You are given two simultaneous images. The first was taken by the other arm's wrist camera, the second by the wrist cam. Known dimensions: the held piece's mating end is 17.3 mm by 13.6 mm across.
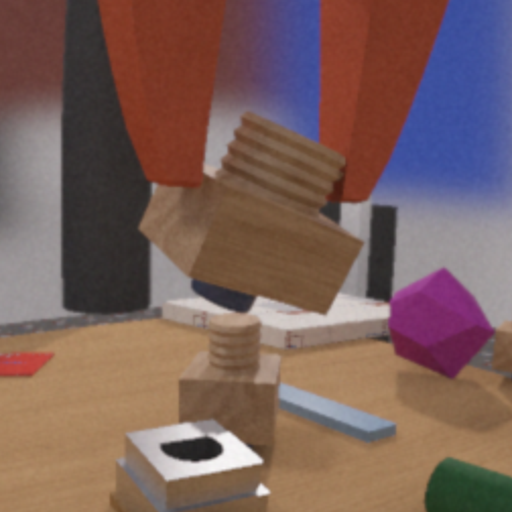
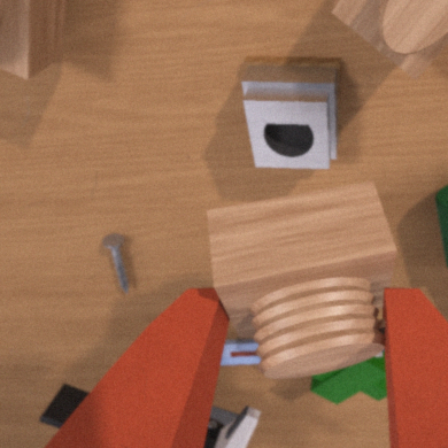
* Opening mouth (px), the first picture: (192, 447)
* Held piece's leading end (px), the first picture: (220, 298)
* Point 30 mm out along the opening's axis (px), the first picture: (199, 342)
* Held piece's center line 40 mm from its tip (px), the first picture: (286, 157)
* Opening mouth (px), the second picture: (288, 136)
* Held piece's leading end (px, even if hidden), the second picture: (292, 208)
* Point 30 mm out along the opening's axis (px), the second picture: (275, 192)
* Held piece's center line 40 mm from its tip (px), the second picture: (319, 335)
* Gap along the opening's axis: 40.3 mm
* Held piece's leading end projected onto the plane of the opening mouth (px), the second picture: (307, 129)
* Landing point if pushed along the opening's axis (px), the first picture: (208, 438)
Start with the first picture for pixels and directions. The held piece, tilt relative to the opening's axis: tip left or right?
Left
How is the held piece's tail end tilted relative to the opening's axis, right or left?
Right
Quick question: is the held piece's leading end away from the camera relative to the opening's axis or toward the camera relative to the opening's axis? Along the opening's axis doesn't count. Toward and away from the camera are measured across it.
Away
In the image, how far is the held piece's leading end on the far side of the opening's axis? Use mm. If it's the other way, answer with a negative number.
+6.3
